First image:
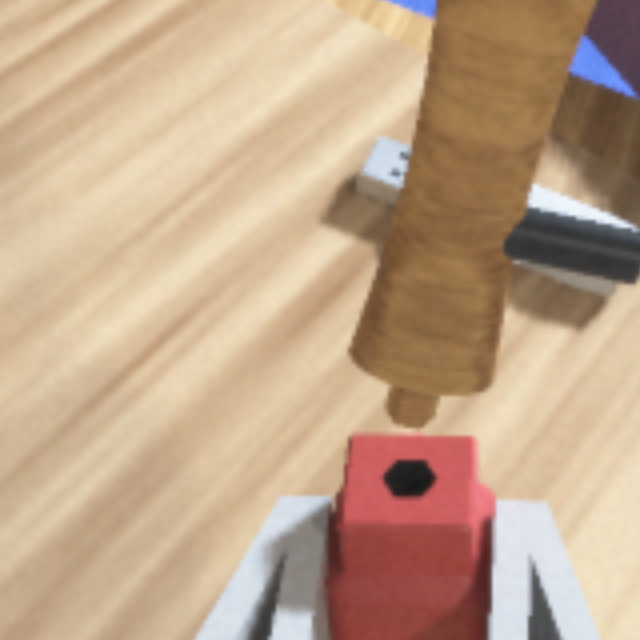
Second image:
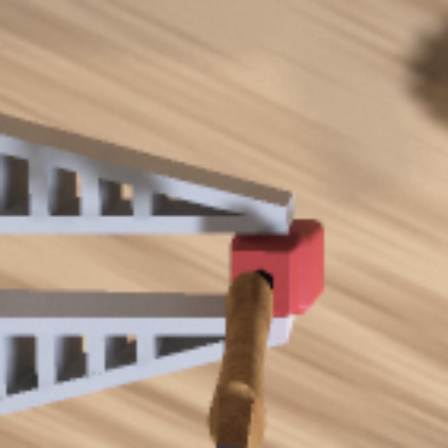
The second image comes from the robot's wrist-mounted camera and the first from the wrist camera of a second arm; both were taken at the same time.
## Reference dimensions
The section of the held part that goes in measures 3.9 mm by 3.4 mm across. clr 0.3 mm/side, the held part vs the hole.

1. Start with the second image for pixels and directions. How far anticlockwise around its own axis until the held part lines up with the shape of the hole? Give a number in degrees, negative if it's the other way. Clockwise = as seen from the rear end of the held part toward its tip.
2
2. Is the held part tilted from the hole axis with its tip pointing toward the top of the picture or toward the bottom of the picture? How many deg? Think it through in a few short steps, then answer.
Tip at x=251, y=292
30 mm back along its center line: x=241, y=383
If it were straight, that would be at x=203, y=337
The difference has a component of 46.6 px toward the bottom of the picture
At about 7.34 px/mm, that's 46.6 / 7.34 = 6.3 mm
Its rear end leans asin(6.3 / 30) = 12° that way, so its tip points toward the top of the picture
=> 12° up
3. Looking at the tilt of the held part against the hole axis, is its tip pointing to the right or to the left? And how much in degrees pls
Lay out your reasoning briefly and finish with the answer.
Tip at x=251, y=292
30 mm back along its center line: x=241, y=383
If it were straight, that would be at x=203, y=337
The difference has a component of 35.5 px to the right
At about 7.39 px/mm, that's 35.5 / 7.39 = 4.8 mm
Its rear end leans asin(4.8 / 30) = 9° that way, so its tip points to the left
=> 9° left
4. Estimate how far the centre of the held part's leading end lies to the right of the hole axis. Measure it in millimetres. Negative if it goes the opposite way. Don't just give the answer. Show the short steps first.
Tip at x=251, y=292, hole at x=260, y=282
Gap along the axis ≈ 7.3 mm
Pushed straight in, it lands at x=261, y=283
Its miss has a component of 0.5 px to the right
Scale that way ≈ 6.28 px/mm
Offset = 0.5 / 6.28 = 0.1 mm
=> 0.1
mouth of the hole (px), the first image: x=409, y=478
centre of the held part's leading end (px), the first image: x=409, y=414
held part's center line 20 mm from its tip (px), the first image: x=464, y=197
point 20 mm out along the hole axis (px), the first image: x=401, y=296
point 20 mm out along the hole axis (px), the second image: x=231, y=308
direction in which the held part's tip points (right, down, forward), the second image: [0.00, -0.43, 0.90]
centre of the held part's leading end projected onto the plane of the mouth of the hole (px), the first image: x=411, y=477
